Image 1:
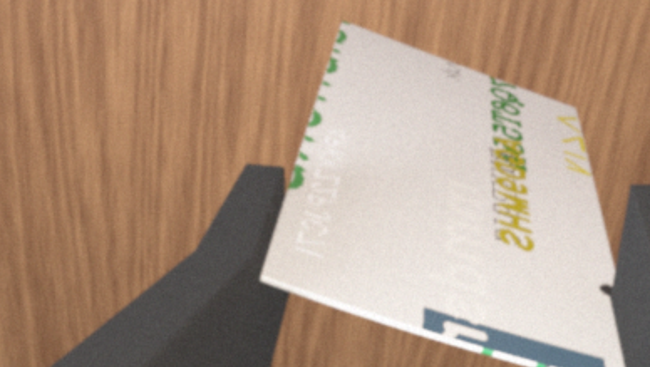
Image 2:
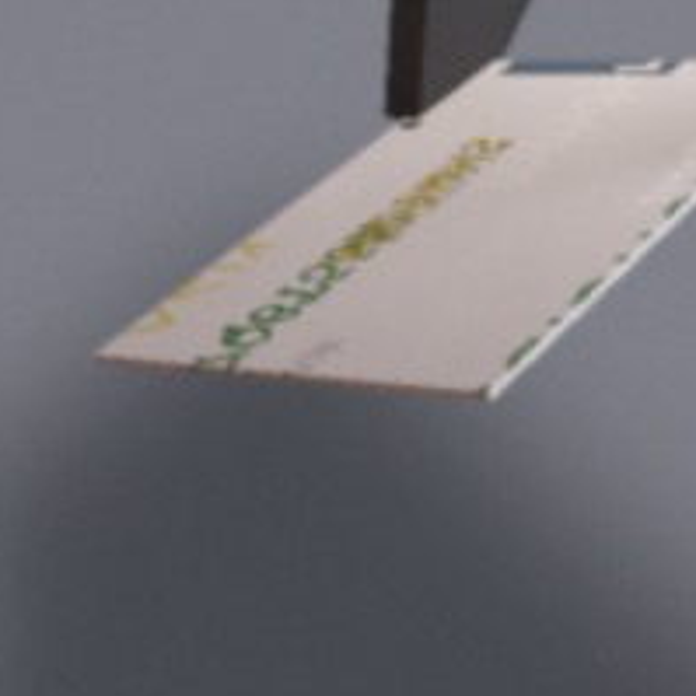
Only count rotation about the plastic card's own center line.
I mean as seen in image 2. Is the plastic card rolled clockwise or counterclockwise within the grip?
Counterclockwise

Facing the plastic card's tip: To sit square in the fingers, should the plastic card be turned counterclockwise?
No

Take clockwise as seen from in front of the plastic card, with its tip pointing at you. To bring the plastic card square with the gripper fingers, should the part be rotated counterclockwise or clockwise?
Clockwise

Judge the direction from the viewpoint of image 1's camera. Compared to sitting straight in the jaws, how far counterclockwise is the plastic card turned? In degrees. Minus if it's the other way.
-19
